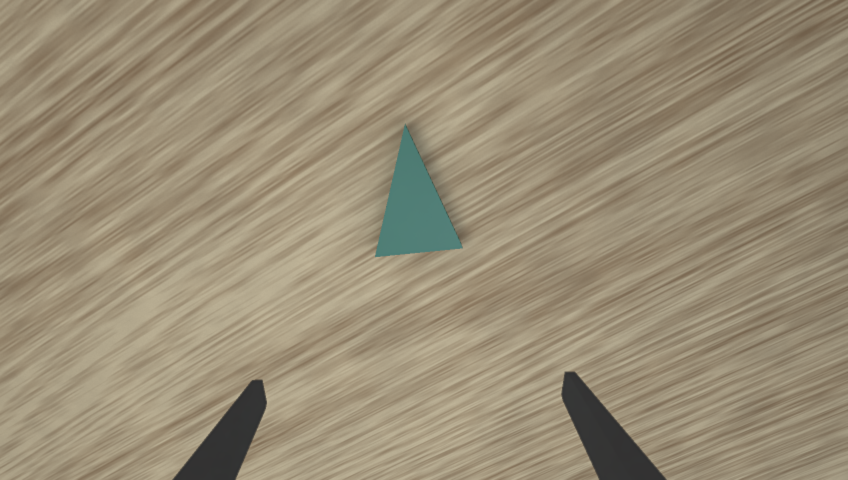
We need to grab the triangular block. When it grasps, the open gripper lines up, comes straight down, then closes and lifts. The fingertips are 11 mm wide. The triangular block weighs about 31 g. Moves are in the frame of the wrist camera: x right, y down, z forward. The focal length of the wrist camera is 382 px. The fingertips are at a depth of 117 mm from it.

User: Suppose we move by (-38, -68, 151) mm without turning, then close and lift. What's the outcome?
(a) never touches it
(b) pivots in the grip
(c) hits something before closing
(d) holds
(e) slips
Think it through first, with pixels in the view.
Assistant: Open fingertips: (300, 207) and (431, 205)
Their height above the table: 5 mm
Way in: a finger hits the triangular block at (434, 201).
Answer: c
